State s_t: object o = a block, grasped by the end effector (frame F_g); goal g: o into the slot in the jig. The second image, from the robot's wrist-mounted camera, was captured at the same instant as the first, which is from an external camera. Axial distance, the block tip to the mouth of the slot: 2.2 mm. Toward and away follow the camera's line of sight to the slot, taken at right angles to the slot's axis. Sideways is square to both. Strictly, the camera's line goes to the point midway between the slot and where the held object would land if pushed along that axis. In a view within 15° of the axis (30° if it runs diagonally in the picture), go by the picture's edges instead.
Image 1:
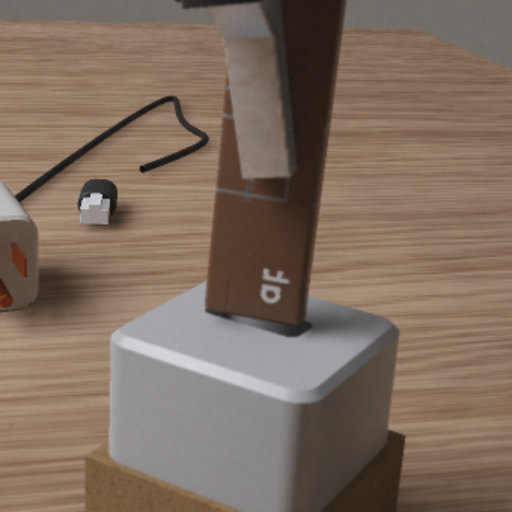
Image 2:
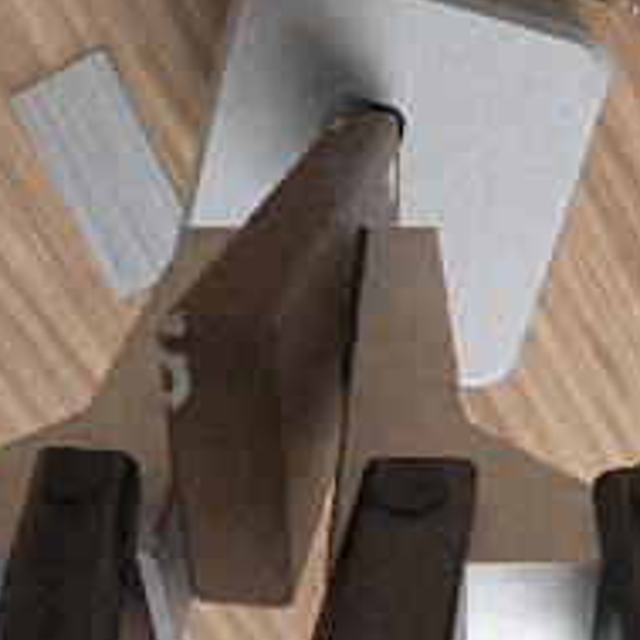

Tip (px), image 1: (254, 313)
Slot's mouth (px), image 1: (258, 317)
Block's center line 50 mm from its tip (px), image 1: (281, 79)
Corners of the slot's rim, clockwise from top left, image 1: (200, 311), (224, 297), (316, 324), (295, 339)
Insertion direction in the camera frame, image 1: [-0.06, 0.93, 0.36]
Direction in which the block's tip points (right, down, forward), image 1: [-0.10, 0.94, 0.33]
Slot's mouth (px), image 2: (345, 190)
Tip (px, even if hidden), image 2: (369, 196)
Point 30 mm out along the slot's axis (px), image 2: (309, 277)
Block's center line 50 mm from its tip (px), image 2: (284, 360)
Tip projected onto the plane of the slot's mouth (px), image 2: (371, 191)
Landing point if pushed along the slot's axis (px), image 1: (254, 323)
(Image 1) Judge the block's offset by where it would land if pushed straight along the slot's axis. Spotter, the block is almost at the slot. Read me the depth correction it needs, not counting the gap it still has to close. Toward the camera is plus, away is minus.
-3.0 mm
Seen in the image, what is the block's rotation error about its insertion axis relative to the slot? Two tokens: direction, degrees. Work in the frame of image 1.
anticlockwise 16
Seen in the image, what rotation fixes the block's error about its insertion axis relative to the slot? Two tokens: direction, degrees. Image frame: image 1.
clockwise 16
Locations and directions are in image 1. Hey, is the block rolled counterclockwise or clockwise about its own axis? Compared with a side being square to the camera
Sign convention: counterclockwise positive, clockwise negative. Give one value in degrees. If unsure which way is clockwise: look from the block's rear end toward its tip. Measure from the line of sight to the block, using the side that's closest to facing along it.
-12
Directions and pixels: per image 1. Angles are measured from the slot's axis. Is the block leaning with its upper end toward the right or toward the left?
Its upper end is leaning toward the right.
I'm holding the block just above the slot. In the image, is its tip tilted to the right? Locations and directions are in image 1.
No
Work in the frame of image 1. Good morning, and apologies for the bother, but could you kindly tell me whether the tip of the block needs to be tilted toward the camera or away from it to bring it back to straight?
Away
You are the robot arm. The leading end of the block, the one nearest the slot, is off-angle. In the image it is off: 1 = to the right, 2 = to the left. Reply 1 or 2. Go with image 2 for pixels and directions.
1
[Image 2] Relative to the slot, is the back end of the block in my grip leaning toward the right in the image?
No
